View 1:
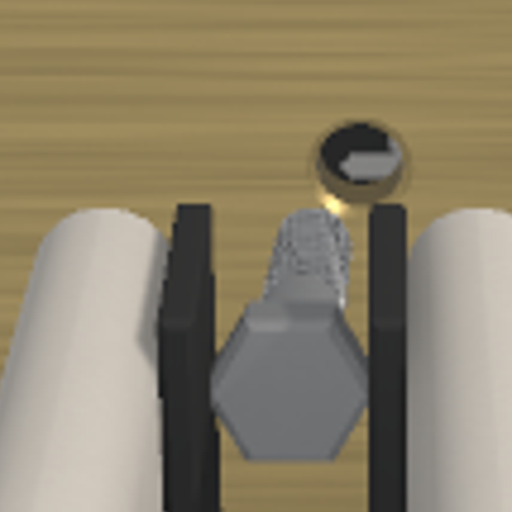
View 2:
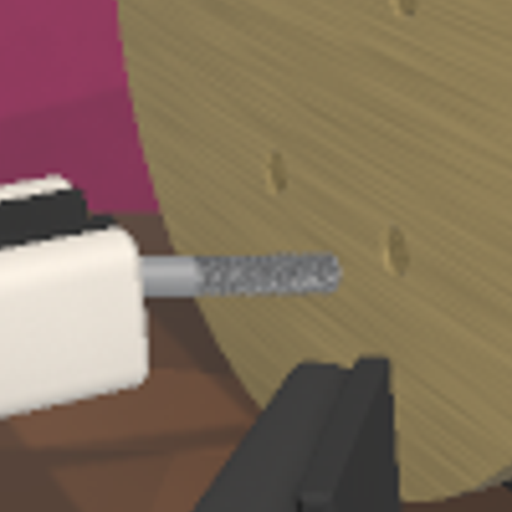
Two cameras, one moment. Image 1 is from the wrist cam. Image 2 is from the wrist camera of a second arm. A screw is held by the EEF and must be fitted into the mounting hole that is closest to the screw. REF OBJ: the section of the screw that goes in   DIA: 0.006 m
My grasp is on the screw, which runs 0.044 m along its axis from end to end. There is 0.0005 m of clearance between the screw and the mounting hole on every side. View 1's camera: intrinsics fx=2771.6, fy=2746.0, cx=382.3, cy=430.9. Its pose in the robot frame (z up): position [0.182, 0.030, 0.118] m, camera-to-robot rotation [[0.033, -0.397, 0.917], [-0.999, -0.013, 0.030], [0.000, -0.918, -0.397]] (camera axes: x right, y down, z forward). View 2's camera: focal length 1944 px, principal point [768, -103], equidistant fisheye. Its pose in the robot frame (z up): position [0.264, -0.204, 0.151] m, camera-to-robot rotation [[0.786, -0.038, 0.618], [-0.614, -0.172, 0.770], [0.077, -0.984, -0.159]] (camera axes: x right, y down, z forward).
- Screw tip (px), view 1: [313, 243]
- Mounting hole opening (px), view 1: [359, 168]
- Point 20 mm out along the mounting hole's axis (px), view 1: [356, 251]
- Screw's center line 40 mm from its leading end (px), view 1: [292, 375]
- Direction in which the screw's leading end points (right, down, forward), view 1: [0.01, -0.28, 0.96]
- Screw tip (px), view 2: [331, 273]
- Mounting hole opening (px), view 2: [394, 251]
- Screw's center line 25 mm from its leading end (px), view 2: [178, 276]
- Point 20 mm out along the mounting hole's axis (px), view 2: [274, 270]
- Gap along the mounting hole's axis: 0.9 cm
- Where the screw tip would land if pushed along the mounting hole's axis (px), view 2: [382, 265]
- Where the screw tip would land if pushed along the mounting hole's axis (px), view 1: [316, 208]

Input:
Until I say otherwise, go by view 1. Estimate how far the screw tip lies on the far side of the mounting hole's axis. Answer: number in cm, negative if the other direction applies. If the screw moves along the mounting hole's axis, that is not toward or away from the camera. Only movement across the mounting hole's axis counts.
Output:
0.4

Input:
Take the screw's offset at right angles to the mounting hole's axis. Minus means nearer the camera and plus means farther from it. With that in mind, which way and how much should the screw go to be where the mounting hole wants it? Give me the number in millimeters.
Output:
-4 mm

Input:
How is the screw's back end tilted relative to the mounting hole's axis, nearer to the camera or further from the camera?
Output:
Nearer

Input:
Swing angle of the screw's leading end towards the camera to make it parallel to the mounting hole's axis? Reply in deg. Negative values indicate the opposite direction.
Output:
7

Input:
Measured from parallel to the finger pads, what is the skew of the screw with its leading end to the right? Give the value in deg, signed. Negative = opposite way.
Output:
1

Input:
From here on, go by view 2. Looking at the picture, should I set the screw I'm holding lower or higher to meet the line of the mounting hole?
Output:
higher

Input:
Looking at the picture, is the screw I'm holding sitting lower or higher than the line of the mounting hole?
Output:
lower
